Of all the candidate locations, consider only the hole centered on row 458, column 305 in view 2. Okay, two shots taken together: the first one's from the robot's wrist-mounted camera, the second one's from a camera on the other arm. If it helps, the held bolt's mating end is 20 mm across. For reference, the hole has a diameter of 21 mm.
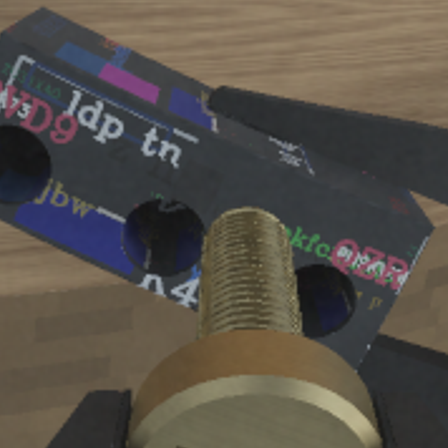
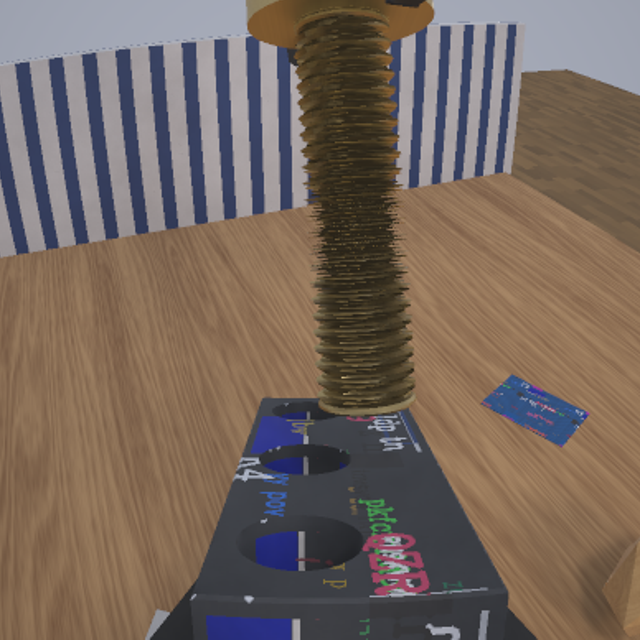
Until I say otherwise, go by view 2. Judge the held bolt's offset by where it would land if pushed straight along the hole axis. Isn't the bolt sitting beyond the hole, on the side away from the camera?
No
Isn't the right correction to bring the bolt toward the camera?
No
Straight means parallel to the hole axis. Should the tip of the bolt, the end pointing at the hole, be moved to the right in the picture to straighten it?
No
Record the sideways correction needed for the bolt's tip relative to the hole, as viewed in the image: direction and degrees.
Left, 4°
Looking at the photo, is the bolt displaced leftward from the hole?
No
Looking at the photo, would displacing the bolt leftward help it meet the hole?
Yes
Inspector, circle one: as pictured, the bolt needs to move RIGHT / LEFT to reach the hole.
Left
